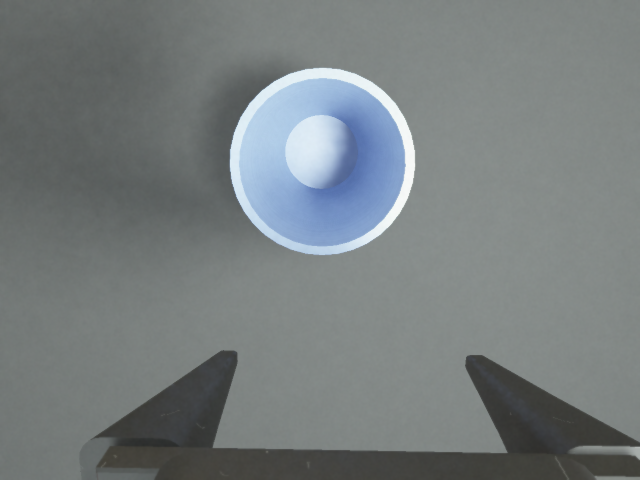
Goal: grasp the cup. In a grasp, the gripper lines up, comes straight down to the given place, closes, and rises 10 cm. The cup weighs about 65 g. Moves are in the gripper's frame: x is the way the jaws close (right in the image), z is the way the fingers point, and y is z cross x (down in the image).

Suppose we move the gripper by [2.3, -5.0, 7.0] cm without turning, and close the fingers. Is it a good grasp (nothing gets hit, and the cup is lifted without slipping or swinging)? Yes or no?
Yes
